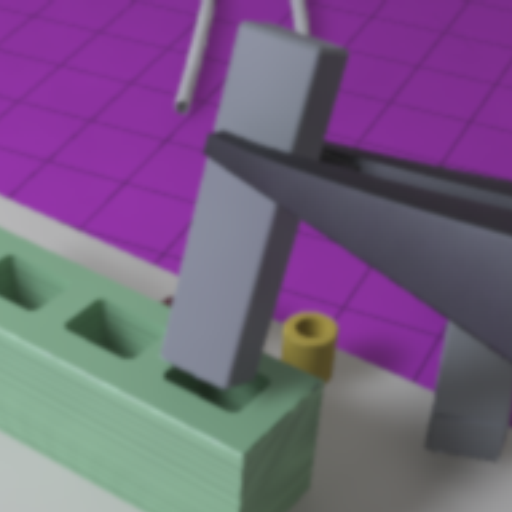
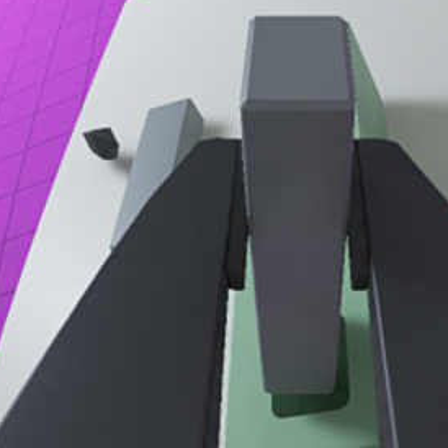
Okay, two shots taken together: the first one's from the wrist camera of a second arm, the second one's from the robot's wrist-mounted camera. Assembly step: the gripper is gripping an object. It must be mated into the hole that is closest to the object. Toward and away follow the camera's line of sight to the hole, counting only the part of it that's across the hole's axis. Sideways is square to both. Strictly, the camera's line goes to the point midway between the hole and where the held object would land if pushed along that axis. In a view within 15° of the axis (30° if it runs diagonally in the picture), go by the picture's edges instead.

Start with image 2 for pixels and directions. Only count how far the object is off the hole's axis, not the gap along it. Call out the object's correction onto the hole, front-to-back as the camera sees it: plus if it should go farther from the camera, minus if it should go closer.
-2.6 mm

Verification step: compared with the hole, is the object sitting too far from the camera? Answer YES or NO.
YES

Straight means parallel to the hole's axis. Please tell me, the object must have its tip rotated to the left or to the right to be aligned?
To the right.

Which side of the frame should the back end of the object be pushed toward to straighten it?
Left
